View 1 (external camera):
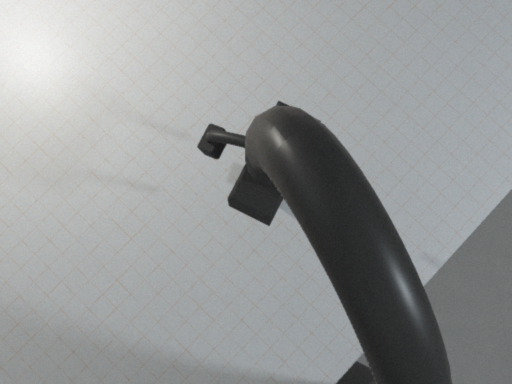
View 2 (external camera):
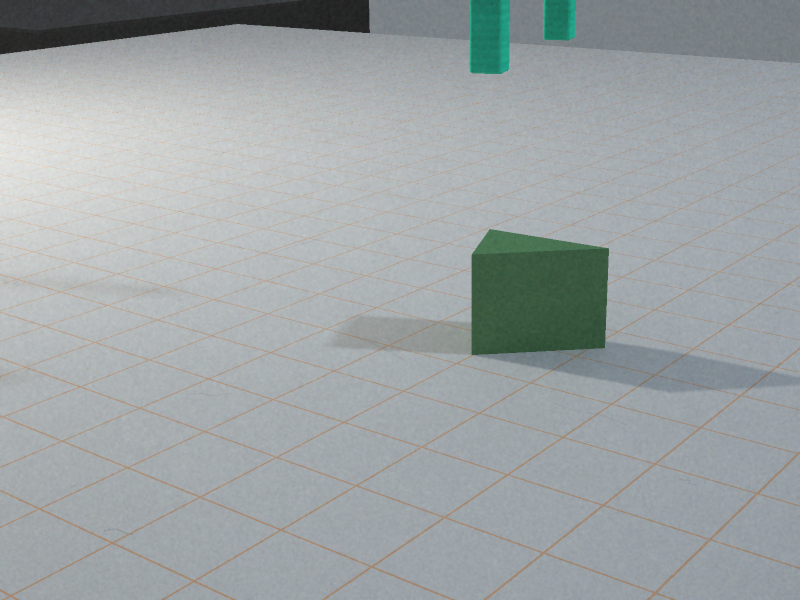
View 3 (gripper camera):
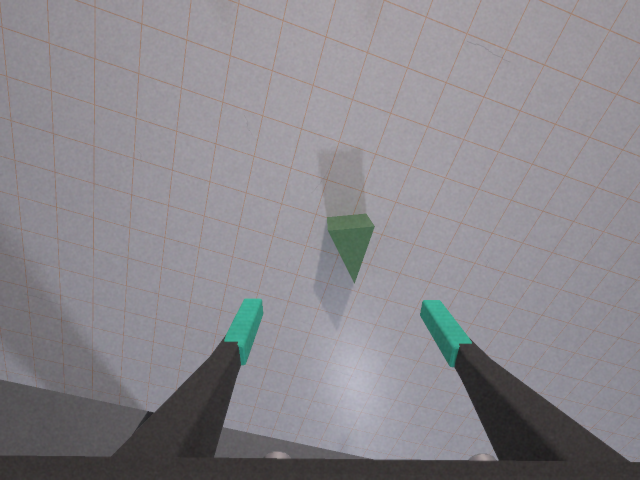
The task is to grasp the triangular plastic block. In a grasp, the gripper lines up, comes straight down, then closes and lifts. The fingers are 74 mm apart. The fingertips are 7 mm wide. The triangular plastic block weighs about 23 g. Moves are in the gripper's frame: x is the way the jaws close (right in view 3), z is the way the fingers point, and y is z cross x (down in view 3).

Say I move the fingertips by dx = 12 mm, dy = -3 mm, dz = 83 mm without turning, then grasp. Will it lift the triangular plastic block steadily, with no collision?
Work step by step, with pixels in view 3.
Open fingertips: [301, 239] and [397, 240]
Their height above the table: 18 mm
Way in: clear.
The fingers overlap it by 18 mm from their tips.
Width at the pads: 23 mm
Once gripped, the pads press on it about 20° from head-on.
Weight: about 23 g
Center of mass: [349, 239], 1 mm horizontally from the middle of where it's gripped
The pads can hold that.
Answer: Yes.
